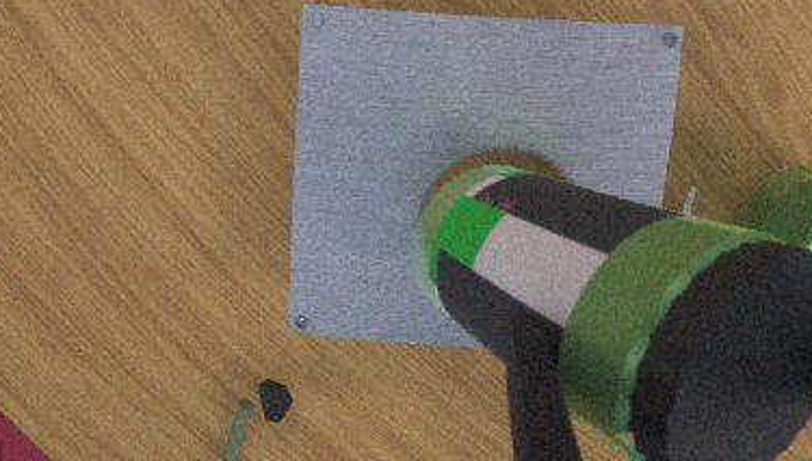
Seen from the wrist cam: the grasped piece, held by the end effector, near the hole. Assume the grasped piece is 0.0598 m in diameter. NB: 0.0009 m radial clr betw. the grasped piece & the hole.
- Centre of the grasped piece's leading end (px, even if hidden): [486, 241]
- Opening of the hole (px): [501, 223]
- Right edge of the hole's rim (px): [576, 202]
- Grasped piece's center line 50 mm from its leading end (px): [559, 280]
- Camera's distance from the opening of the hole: 26.9 cm
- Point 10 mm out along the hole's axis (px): [503, 233]
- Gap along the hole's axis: 17.0 mm
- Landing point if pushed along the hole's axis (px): [482, 224]
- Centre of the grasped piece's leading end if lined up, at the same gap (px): [505, 240]
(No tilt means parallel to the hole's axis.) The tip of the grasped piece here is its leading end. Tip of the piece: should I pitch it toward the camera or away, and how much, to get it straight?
Toward, 2°
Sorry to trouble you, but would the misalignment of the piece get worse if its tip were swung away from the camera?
Yes
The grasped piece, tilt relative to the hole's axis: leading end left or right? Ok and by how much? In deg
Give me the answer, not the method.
Left, 22°
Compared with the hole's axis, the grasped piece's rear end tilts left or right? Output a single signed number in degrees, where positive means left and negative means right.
-22
